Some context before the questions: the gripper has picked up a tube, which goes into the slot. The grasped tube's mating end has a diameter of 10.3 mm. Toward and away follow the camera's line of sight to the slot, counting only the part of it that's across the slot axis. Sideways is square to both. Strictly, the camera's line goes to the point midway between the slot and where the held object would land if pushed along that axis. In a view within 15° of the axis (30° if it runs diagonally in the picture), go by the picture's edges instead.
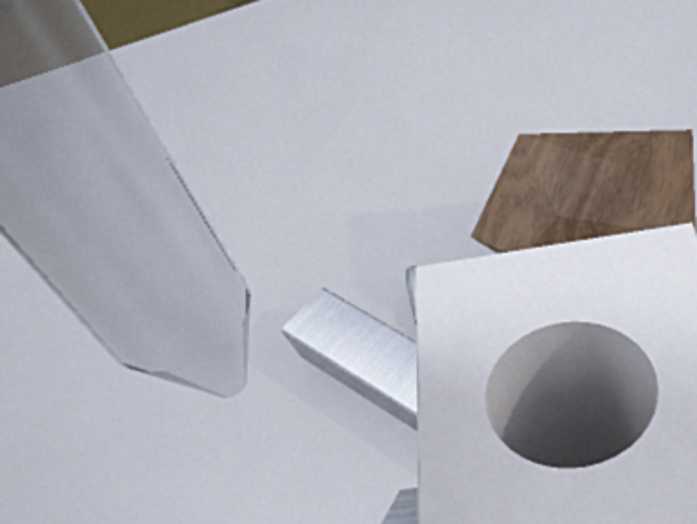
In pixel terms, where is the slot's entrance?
[571, 389]
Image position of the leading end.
[231, 385]
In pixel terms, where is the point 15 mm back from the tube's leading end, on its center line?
[140, 261]
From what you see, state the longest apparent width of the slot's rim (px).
174 px
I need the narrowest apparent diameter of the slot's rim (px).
146 px
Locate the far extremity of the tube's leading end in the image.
[228, 374]
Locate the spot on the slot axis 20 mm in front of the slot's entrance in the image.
[547, 204]
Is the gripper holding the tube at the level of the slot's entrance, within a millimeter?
yes
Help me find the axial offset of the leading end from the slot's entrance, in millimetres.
0.2 mm
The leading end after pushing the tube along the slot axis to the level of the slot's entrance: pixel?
[232, 386]
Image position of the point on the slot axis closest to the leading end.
[571, 388]
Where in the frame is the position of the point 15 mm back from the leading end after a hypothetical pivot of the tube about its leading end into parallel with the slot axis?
[140, 261]
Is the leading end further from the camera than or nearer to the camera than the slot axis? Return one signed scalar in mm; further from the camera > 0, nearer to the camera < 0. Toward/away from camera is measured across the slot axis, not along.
14.8
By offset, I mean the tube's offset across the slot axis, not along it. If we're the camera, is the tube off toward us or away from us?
away from us
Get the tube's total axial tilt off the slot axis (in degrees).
0 degrees
